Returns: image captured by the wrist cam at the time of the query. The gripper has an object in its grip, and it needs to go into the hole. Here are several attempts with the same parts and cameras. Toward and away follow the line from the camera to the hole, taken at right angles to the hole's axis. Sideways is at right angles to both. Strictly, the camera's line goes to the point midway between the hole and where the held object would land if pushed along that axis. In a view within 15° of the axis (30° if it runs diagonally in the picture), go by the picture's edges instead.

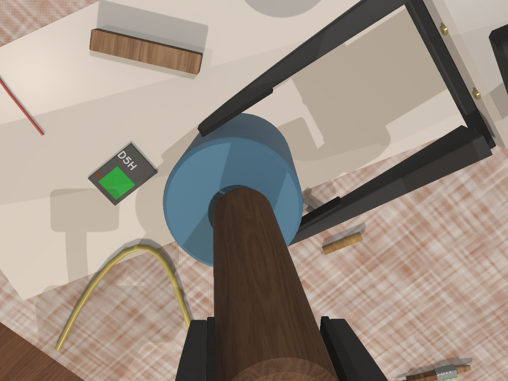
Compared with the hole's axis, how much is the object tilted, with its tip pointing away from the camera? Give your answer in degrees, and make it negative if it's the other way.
0.9

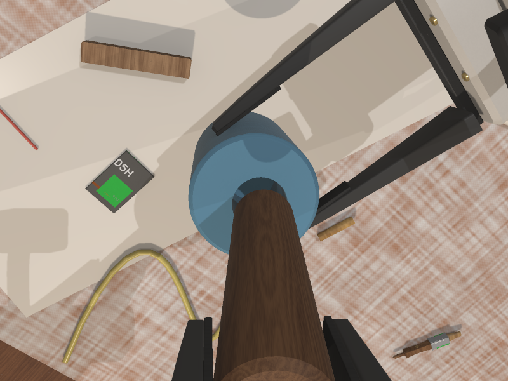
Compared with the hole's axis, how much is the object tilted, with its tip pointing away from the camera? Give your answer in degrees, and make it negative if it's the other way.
2.0

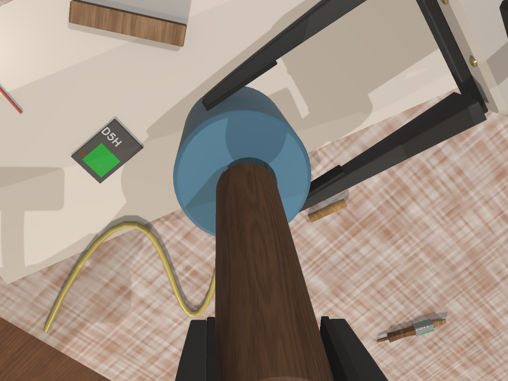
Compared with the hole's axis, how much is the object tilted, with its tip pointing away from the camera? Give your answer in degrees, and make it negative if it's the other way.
-3.6

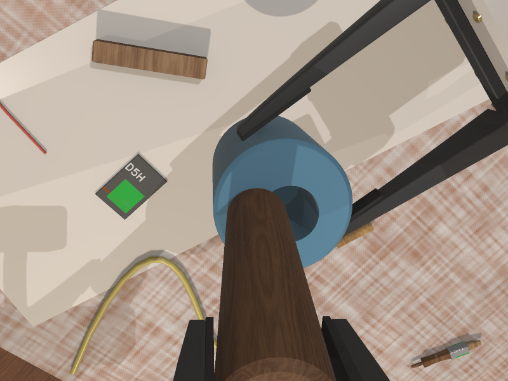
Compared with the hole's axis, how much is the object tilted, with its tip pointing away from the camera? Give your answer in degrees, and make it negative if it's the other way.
1.3

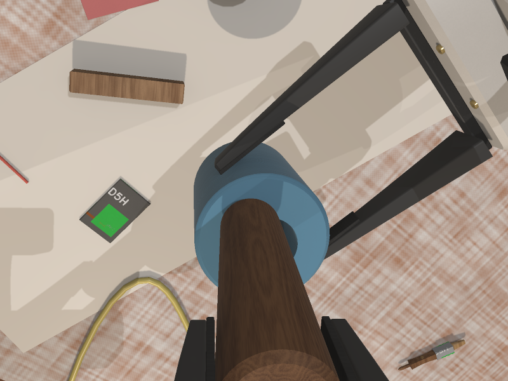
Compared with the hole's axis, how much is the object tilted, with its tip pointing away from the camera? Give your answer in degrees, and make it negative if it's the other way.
4.4

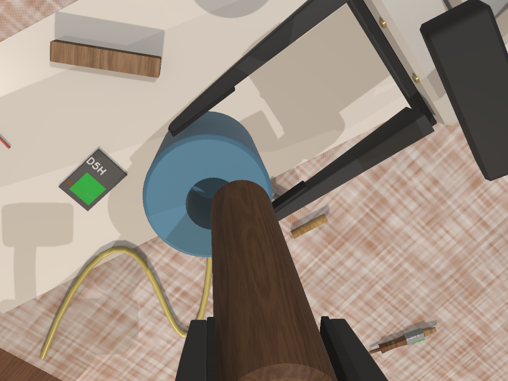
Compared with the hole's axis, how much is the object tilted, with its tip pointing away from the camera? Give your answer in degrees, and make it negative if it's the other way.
-1.7

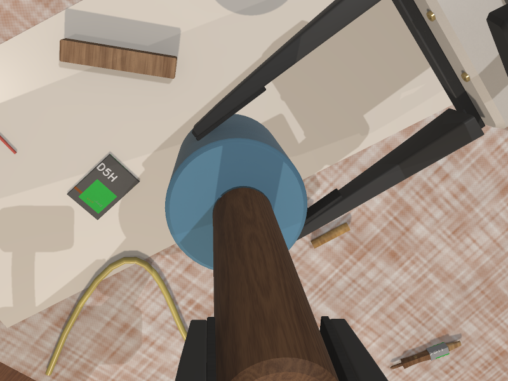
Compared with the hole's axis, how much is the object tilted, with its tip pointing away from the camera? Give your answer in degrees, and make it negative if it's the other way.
0.0

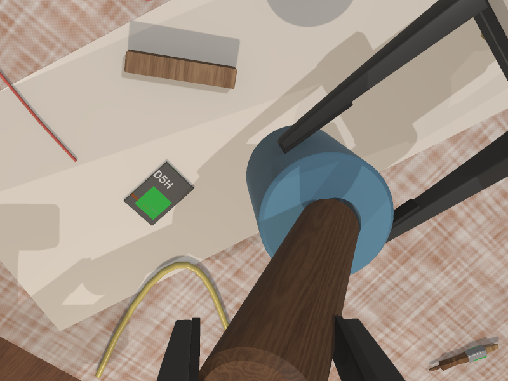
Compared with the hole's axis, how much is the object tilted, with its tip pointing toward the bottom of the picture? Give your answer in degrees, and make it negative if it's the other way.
2.5
